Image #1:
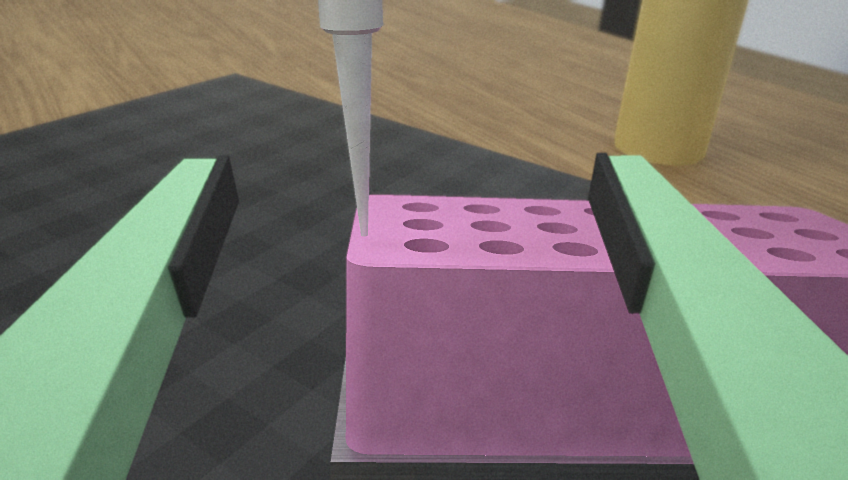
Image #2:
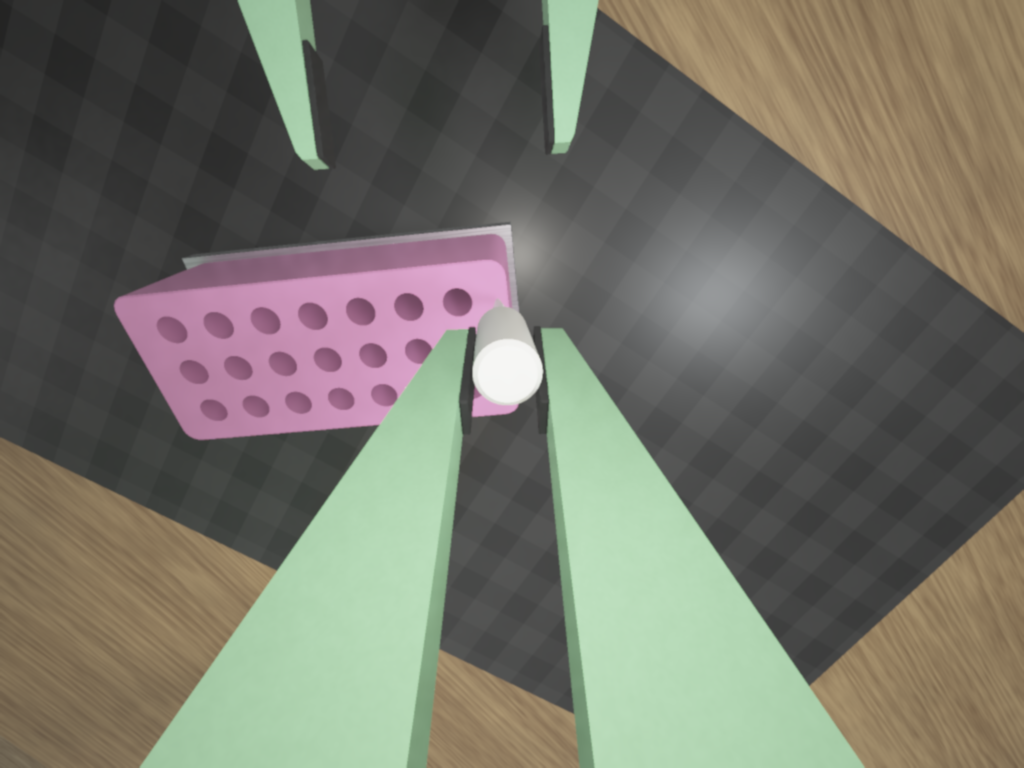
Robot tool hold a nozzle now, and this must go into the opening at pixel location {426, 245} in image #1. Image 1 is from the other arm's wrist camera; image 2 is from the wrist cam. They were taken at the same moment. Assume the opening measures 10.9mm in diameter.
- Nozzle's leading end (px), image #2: x=497, y=300

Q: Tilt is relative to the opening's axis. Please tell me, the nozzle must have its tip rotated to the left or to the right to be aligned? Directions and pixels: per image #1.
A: To the left.

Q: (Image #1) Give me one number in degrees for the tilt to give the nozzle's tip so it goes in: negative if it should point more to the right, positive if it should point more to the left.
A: +3°
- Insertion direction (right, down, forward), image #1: [-0.04, 0.95, 0.30]
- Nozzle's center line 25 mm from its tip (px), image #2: x=499, y=314

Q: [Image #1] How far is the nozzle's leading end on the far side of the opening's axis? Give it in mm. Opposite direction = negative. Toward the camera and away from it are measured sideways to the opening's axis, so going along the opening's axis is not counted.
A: 0
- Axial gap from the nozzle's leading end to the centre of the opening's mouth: 2 mm
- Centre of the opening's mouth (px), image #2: x=457, y=302
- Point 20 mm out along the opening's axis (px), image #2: x=451, y=322
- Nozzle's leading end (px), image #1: x=364, y=235
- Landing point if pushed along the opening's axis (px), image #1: x=364, y=243
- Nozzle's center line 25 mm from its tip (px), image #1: x=358, y=133
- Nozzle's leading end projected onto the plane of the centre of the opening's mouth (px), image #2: x=497, y=298
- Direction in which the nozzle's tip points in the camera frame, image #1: [0.01, 0.89, 0.45]

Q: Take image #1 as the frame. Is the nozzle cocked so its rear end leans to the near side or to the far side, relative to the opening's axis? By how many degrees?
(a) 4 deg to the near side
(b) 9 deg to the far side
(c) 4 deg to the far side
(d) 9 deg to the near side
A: d

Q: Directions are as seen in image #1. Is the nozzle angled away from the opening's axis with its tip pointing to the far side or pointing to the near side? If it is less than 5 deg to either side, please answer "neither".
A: Far side
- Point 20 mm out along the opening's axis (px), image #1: x=430, y=163
